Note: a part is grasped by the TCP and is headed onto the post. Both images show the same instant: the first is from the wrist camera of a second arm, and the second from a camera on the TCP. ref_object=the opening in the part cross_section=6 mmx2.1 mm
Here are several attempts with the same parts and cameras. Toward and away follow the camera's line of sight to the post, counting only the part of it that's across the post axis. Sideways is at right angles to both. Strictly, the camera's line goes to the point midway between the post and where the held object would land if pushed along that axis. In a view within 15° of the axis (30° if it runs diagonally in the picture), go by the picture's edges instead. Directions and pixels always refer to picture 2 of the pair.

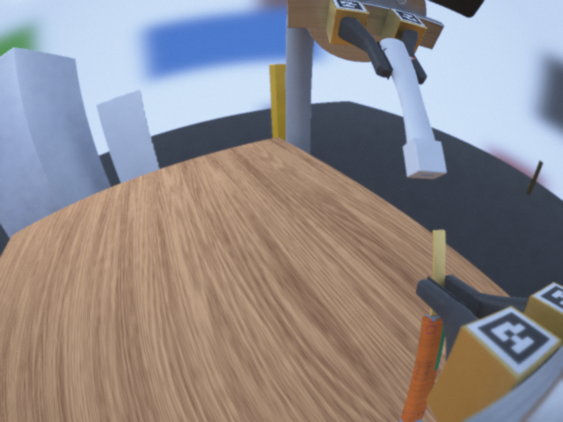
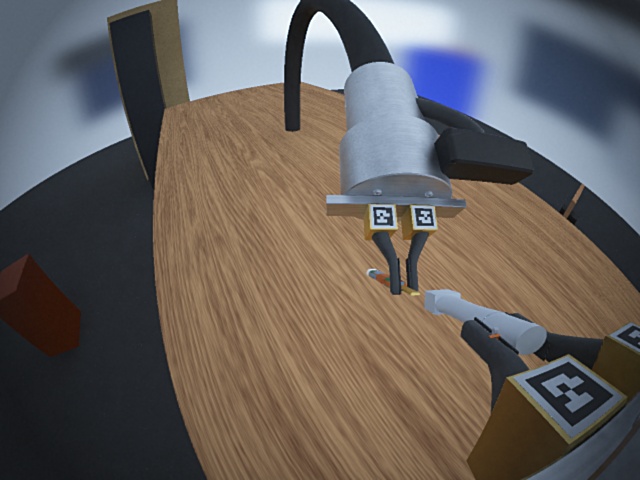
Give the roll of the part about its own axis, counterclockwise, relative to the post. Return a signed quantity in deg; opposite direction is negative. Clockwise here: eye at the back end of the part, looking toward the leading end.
0.0

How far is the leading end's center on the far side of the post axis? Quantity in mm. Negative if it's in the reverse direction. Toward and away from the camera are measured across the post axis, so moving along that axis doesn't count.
3.1

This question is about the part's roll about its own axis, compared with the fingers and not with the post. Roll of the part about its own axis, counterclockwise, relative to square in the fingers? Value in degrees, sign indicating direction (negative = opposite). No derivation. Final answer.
0.0
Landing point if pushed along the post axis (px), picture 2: [422, 292]

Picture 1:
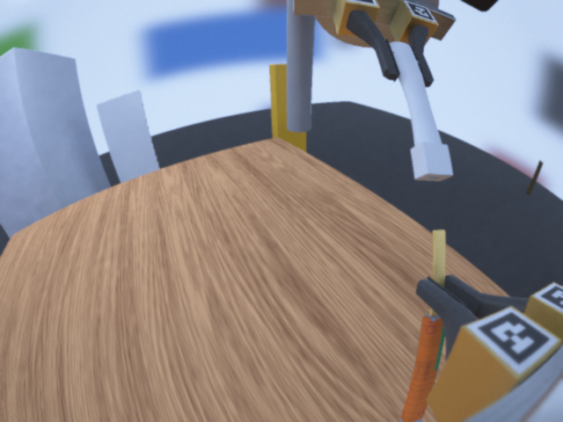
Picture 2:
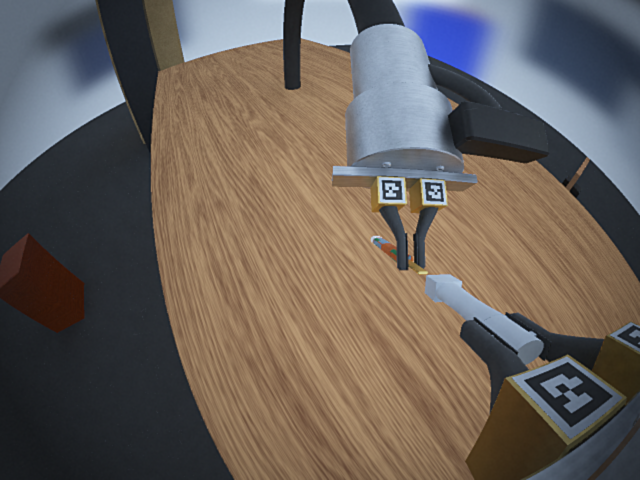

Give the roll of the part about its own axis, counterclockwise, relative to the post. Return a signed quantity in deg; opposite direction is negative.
0.0

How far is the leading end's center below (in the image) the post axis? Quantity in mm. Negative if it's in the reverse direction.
0.0

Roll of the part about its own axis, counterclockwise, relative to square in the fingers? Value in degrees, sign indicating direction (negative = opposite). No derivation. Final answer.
0.0
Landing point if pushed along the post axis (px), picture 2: [423, 273]

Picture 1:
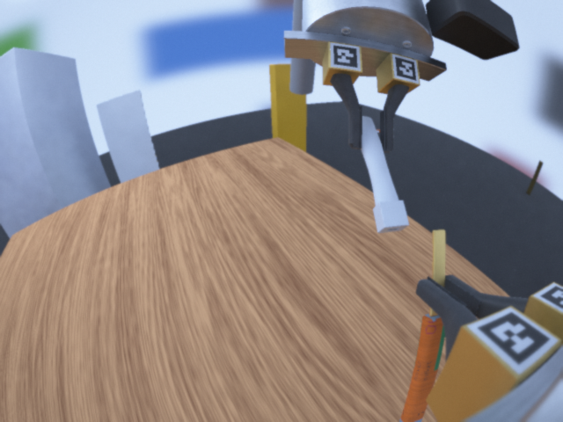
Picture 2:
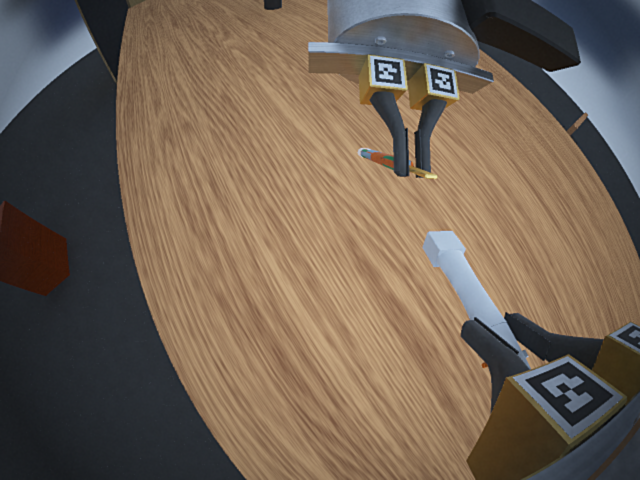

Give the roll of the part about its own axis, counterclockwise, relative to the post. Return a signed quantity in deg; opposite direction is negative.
0.0

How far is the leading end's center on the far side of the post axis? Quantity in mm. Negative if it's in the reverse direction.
17.2

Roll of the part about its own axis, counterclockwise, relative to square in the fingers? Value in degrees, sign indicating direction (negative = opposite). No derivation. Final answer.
-1.8
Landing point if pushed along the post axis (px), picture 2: [435, 237]
